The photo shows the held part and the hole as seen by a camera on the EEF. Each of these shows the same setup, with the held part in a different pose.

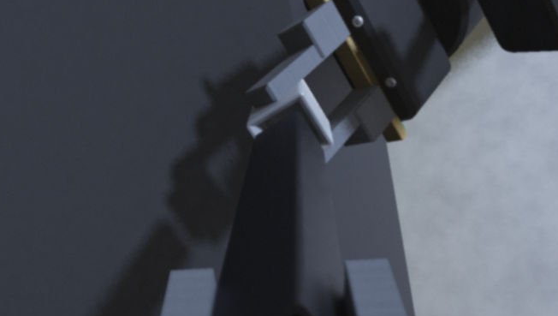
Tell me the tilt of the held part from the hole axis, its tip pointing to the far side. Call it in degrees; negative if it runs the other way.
0

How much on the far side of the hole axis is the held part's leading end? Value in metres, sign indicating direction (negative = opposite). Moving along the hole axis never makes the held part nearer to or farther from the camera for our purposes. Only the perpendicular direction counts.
0.0000

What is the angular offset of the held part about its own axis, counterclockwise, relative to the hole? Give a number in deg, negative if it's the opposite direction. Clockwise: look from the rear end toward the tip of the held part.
0

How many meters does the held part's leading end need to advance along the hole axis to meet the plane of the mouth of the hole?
0.0101 m

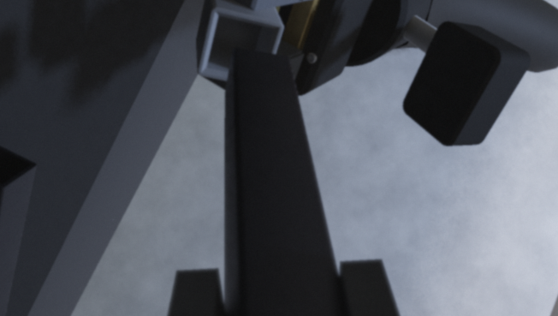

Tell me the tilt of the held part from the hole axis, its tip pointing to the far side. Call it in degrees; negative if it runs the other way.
-2

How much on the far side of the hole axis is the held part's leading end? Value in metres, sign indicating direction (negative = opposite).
+0.0055

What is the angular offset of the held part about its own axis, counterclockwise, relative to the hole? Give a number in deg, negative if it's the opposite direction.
+5

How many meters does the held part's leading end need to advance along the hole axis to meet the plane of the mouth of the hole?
0.0126 m

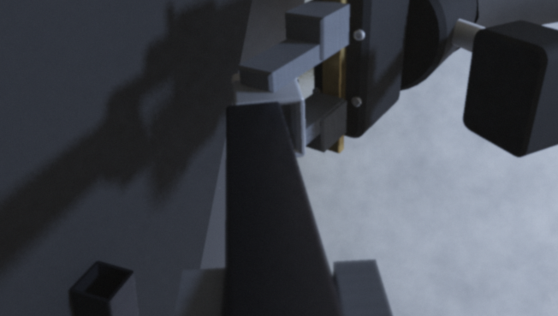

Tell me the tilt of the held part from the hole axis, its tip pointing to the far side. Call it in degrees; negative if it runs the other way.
+6

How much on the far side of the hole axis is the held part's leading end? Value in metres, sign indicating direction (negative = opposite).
-0.0037

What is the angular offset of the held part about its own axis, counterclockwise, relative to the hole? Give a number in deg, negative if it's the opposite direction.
-1

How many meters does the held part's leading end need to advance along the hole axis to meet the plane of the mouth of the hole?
0.0022 m

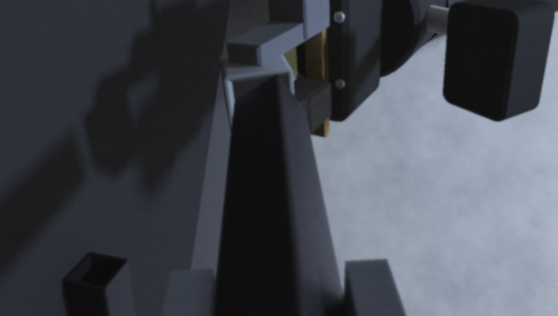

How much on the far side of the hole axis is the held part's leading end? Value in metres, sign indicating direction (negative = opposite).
-0.0024

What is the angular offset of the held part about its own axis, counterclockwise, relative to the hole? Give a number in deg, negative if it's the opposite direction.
+30

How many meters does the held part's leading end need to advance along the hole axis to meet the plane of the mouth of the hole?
0.0115 m

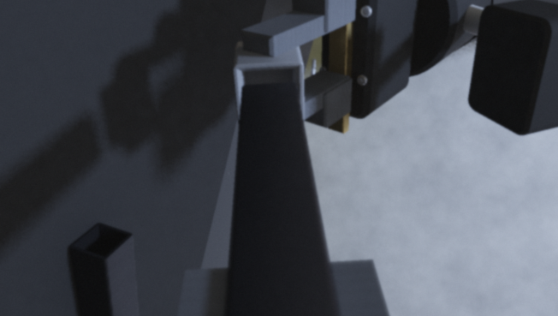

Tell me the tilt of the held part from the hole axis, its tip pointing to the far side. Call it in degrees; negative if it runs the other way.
0

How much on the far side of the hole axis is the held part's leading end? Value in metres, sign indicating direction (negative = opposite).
0.0000

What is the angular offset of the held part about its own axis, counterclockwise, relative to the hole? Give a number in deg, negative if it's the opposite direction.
0

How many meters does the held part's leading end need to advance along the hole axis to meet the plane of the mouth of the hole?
0.0113 m
